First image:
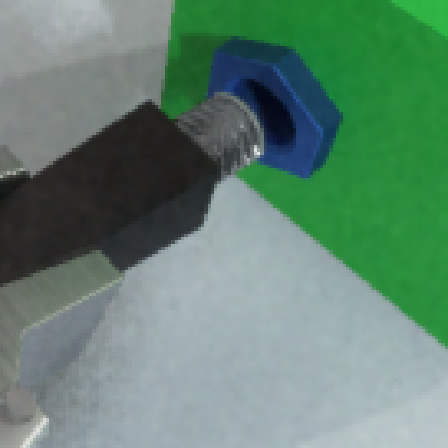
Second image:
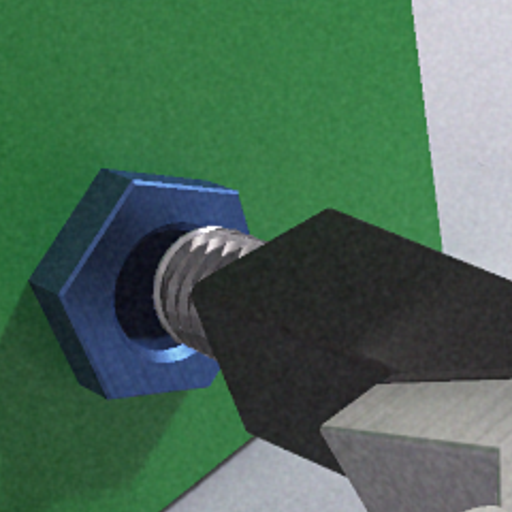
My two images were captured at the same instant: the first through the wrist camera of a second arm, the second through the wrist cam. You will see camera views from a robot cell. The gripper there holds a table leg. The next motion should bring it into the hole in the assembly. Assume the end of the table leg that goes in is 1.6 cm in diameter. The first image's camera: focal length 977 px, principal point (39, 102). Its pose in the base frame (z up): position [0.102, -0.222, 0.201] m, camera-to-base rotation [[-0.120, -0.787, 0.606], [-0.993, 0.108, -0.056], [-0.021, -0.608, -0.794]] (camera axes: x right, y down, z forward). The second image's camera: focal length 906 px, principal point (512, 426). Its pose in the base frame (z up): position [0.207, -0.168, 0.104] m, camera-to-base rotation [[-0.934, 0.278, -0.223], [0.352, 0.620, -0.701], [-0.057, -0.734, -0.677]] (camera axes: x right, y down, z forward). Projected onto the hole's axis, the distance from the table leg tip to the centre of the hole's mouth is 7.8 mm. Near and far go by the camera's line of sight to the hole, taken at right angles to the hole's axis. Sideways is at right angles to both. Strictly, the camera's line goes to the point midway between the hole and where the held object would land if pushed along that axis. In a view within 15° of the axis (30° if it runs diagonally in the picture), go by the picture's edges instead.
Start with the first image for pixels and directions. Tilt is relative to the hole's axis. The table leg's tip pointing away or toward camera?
away
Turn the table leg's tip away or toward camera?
toward
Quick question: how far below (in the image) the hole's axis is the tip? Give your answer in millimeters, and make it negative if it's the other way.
-1
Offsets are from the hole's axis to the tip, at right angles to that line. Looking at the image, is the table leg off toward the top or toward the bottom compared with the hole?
It's off toward the top of the image.
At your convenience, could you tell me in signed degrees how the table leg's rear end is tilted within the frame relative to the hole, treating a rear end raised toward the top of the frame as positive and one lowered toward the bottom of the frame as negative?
+6°
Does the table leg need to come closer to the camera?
No.
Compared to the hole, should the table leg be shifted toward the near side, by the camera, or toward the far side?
Toward the far side, 3 mm.
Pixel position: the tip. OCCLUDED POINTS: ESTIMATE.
(237, 126)
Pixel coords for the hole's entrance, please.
(259, 116)
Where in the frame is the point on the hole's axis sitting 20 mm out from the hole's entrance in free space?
(193, 170)
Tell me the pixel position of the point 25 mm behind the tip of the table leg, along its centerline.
(143, 183)
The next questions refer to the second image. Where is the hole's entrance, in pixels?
(176, 293)
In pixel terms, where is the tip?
(207, 286)
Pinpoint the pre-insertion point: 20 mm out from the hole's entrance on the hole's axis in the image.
(283, 340)
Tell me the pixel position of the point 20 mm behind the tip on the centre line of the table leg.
(309, 329)
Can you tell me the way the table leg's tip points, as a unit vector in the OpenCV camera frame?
[-0.76, -0.33, 0.56]
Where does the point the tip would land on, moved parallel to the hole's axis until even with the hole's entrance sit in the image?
(167, 269)
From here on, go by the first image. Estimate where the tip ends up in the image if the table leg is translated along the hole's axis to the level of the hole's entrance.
(262, 105)
